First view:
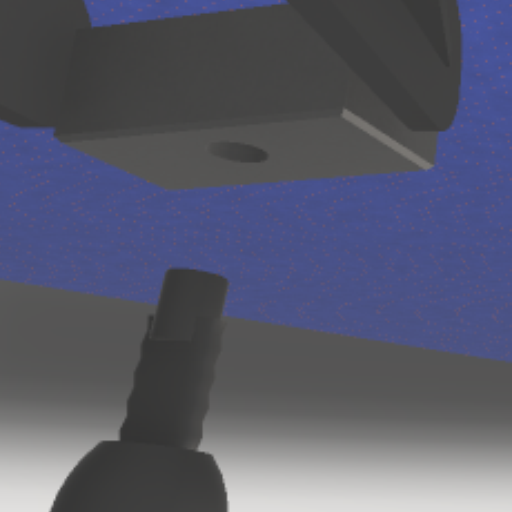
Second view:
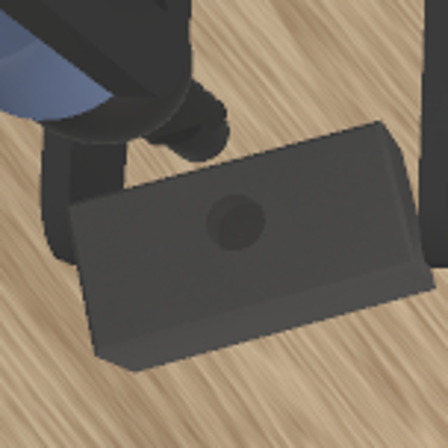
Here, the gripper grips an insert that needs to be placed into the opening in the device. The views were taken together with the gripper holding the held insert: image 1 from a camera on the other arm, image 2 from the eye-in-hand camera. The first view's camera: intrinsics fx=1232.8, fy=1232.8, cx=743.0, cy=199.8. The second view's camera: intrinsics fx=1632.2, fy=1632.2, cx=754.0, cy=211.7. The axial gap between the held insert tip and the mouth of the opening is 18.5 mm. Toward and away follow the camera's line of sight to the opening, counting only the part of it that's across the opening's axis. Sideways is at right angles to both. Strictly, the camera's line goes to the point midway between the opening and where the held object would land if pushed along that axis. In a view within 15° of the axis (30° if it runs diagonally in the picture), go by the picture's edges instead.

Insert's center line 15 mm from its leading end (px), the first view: (169, 398)
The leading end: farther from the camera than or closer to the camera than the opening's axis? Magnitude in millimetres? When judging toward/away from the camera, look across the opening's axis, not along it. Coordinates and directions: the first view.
6.3 mm closer
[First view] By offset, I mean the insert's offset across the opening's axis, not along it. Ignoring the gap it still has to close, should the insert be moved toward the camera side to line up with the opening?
No
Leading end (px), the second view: (201, 135)
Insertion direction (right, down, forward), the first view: [0.03, -0.95, 0.31]
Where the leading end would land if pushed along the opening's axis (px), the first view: (222, 134)
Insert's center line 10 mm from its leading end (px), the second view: (170, 110)
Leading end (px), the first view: (198, 275)
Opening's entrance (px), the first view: (237, 152)
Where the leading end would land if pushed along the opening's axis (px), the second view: (243, 174)
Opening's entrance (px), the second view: (235, 222)
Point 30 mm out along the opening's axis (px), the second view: (160, 161)
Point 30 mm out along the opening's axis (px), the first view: (200, 379)
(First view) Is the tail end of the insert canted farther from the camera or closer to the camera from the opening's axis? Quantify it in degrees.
2 deg farther
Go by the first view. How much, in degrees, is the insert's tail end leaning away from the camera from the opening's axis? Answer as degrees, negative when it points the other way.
+2
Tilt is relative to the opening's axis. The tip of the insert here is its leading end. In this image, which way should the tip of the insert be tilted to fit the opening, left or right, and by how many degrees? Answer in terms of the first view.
Left, 3 degrees
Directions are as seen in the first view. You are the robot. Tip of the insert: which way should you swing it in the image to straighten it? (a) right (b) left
b
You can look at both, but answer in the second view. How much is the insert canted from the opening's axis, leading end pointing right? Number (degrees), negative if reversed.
+4
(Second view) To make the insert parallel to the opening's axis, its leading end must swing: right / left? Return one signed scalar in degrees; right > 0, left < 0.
-4
